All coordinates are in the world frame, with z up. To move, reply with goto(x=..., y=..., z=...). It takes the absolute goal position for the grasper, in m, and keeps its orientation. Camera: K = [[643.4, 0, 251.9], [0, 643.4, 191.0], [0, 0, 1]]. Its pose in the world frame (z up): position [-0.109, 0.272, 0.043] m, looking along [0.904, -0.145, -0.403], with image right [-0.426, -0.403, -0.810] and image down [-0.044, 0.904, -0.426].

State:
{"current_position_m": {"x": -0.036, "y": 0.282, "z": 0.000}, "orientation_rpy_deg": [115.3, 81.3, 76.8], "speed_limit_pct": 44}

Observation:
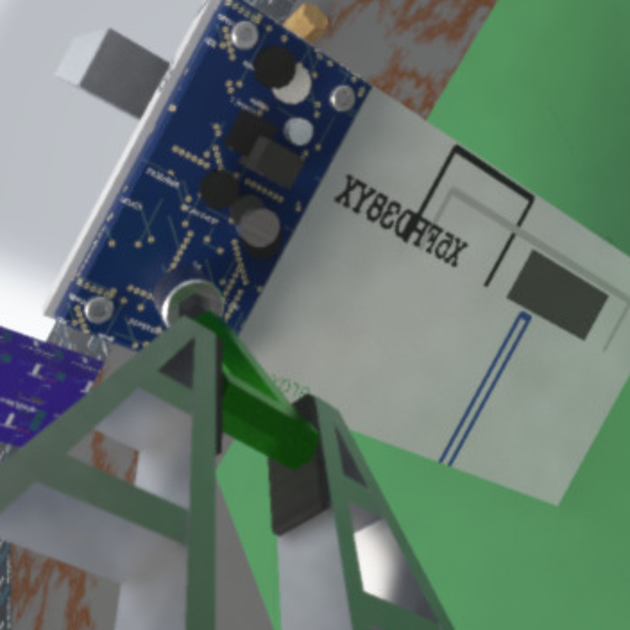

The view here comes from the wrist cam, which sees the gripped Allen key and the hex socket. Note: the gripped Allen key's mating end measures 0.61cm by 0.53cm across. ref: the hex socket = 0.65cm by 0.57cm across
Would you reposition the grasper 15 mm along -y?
goto(x=-0.036, y=0.267, z=0.000)

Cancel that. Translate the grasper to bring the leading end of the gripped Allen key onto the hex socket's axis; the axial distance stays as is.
goto(x=-0.036, y=0.282, z=0.000)
